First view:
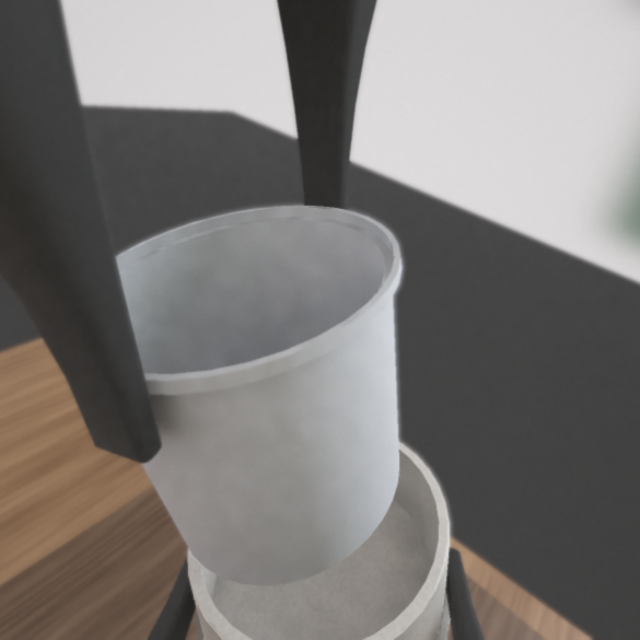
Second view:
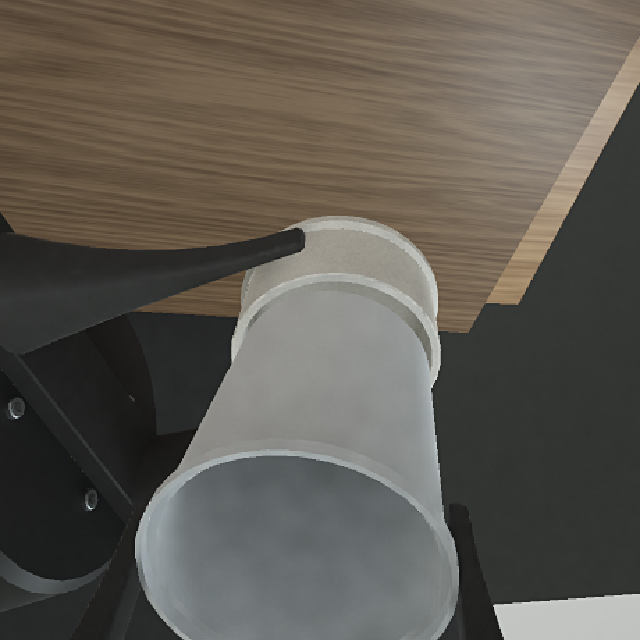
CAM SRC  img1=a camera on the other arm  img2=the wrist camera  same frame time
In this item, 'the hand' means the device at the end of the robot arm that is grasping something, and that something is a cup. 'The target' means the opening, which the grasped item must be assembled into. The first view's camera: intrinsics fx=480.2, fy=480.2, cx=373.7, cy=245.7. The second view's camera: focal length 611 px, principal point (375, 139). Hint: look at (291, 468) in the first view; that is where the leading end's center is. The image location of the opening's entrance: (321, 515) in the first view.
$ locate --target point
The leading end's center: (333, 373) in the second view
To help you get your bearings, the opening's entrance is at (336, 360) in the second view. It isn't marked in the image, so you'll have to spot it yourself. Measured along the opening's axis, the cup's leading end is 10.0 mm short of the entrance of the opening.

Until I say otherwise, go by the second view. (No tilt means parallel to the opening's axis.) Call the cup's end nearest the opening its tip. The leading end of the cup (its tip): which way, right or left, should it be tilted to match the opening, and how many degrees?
Left, 5°
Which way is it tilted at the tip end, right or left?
right
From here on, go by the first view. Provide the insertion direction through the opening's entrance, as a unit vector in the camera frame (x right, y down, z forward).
[0.00, 0.91, 0.41]
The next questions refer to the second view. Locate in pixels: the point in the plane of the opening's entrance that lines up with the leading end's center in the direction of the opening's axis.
(336, 340)
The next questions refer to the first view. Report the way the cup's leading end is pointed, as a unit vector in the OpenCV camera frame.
[0.10, 0.89, 0.44]
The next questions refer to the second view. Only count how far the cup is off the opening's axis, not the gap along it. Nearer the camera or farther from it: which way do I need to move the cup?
Farther from it.
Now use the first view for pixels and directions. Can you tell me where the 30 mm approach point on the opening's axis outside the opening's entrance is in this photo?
(313, 394)
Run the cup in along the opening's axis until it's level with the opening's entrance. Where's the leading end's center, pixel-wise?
(294, 505)
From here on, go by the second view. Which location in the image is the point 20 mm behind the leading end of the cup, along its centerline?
(319, 446)
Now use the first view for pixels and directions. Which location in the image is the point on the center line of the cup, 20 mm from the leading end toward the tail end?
(270, 390)
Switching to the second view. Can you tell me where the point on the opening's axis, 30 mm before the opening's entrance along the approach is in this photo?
(328, 474)
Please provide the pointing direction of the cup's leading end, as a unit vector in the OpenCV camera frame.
[0.07, -0.33, 0.94]
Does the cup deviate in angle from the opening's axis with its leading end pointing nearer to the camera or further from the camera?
further
